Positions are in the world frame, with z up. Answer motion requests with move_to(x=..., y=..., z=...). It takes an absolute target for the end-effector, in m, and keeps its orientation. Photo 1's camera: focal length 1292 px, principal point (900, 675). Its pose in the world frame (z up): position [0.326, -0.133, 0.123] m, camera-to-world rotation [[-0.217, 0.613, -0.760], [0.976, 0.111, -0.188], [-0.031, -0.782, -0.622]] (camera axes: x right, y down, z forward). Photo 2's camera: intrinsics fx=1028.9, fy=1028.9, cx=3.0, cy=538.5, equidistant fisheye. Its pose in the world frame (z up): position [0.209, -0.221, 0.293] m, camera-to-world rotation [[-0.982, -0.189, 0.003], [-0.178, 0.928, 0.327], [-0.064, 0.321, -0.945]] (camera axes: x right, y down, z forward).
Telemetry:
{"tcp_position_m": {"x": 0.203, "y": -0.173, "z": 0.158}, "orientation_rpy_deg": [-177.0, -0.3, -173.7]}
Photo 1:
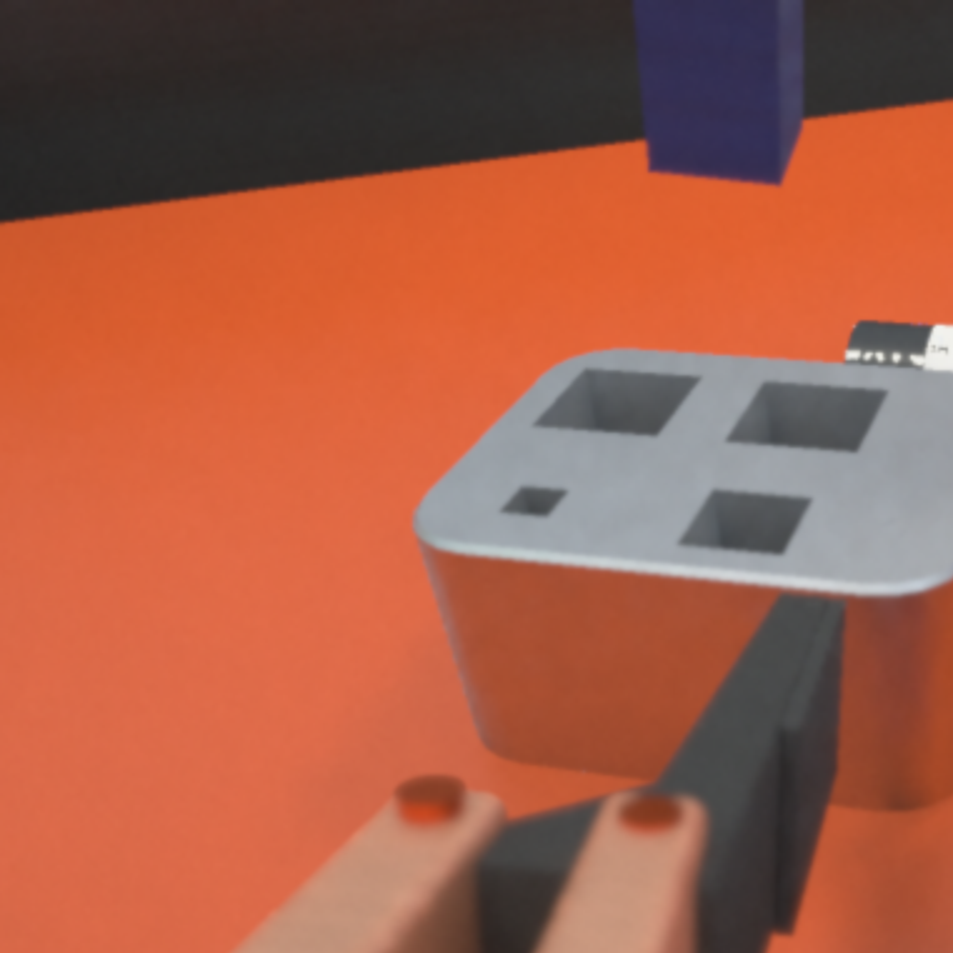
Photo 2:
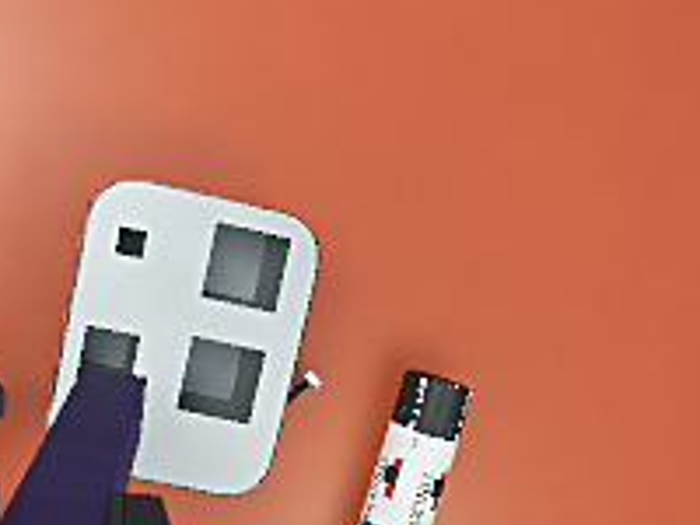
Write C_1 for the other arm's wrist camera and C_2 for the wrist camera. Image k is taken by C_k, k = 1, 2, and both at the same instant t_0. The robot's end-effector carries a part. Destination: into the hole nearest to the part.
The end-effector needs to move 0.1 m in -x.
move_to(x=0.103, y=-0.173, z=0.158)
